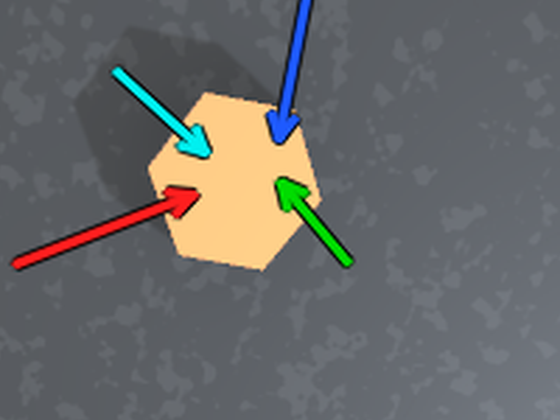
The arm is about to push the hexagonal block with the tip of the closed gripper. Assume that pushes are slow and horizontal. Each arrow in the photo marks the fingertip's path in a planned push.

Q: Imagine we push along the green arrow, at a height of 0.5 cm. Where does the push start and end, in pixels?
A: From (347, 262) to (281, 182)

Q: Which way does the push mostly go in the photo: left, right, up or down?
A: up

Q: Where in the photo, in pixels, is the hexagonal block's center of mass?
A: (233, 181)

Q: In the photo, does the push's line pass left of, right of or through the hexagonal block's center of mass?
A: Right of it

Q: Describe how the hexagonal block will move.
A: It slides, and turns counterclockwise by about 15° (seen from above).
